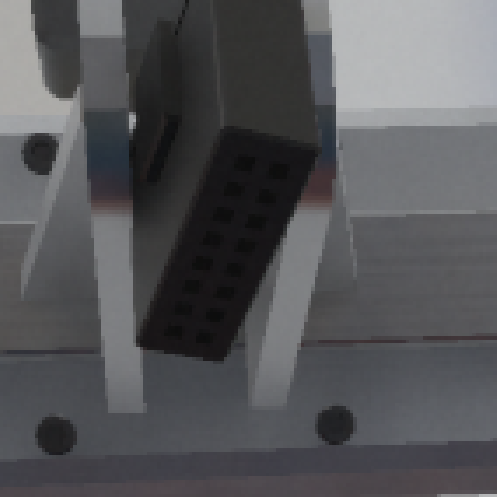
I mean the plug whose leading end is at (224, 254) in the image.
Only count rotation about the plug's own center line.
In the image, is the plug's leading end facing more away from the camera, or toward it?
Toward
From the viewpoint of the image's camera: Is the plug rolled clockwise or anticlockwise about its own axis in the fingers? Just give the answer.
Clockwise
